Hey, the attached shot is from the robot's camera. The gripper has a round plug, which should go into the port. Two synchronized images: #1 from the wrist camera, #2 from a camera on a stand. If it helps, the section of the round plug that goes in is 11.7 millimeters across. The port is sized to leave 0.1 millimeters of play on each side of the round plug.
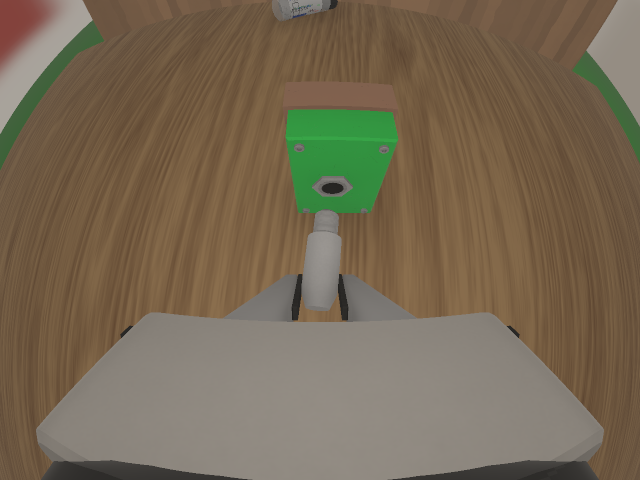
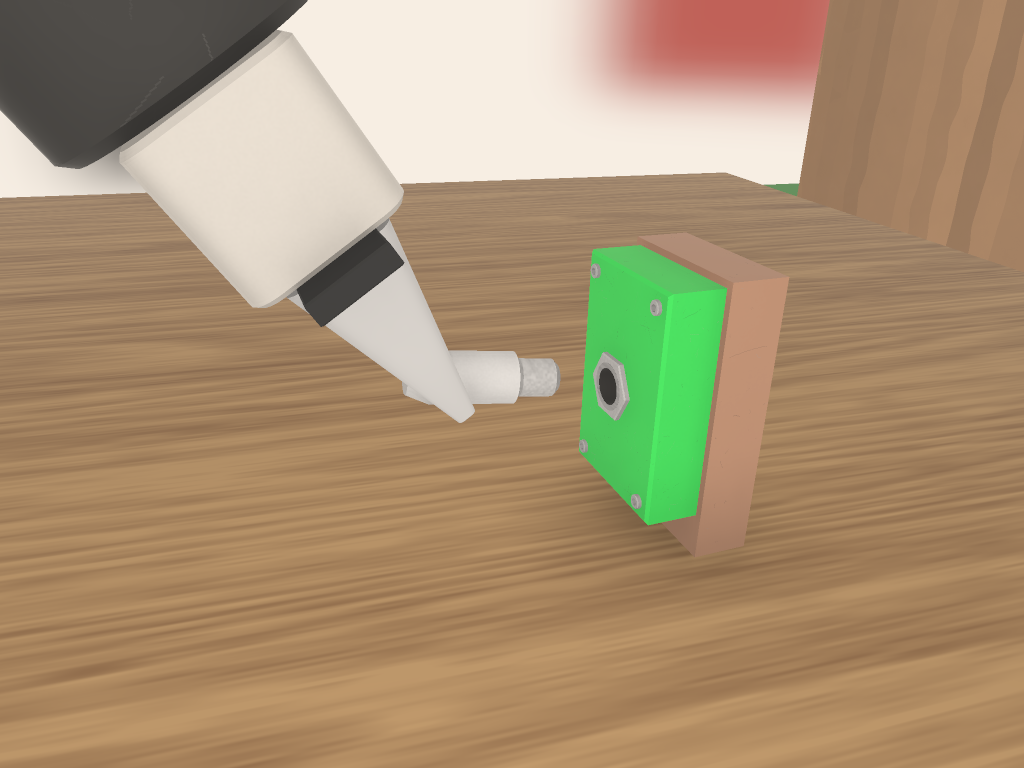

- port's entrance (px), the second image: (607, 386)
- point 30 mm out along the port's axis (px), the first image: (333, 241)
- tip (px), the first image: (327, 213)
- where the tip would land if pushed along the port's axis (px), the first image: (326, 184)
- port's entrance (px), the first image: (332, 188)

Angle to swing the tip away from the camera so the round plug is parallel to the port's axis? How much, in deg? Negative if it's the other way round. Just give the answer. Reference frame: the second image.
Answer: 2.6
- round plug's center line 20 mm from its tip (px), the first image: (323, 250)
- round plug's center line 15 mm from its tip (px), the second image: (509, 377)

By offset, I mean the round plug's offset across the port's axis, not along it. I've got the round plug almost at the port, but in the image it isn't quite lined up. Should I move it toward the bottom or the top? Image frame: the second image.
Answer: bottom

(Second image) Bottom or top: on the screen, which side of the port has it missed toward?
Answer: top

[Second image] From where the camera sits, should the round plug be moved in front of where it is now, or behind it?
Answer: in front
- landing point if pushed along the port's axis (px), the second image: (604, 370)
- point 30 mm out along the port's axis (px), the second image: (519, 399)

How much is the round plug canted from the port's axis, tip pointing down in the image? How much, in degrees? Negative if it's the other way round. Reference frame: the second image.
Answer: 7.5

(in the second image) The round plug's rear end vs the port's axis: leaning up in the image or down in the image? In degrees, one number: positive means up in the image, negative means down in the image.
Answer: 7.5
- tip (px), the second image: (555, 377)

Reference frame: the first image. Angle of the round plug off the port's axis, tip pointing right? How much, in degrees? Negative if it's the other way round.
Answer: 5.5
